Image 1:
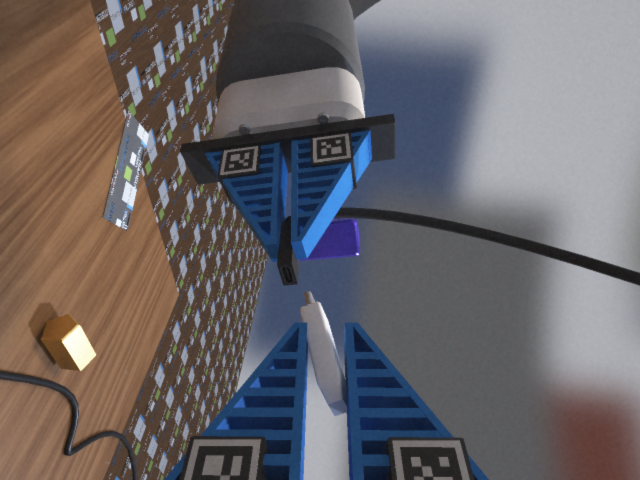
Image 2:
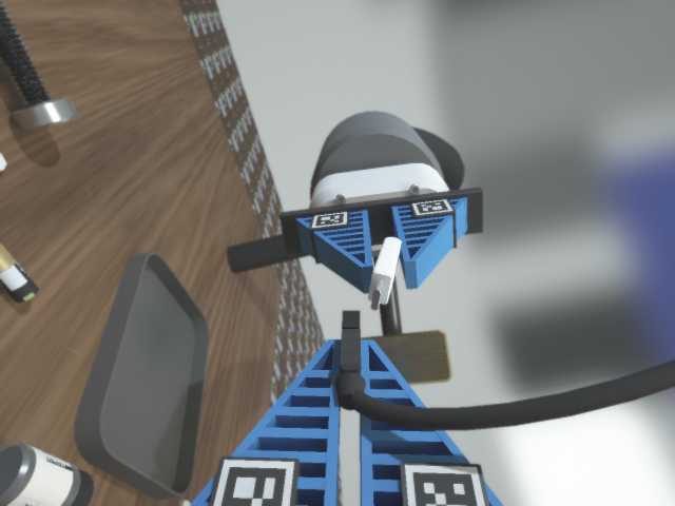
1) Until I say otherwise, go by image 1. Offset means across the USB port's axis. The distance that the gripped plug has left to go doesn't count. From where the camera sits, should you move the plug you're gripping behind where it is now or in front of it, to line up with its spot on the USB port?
In front

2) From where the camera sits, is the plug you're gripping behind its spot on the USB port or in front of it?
Behind

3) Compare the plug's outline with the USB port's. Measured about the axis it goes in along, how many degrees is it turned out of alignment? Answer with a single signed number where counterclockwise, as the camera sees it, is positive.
+6.6 degrees

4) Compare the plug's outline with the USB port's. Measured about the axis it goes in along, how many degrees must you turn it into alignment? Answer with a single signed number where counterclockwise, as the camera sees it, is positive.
-6.6 degrees

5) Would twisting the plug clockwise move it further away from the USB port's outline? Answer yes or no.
No

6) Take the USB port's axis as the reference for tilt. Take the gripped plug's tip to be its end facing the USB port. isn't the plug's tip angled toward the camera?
no

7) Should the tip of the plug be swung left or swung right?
It should be swung right.

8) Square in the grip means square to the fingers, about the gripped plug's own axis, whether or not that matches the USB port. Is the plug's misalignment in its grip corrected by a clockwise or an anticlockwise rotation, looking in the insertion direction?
Clockwise

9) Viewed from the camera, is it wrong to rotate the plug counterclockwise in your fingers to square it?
Yes

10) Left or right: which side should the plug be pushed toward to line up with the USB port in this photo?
left

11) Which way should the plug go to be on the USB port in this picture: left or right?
left
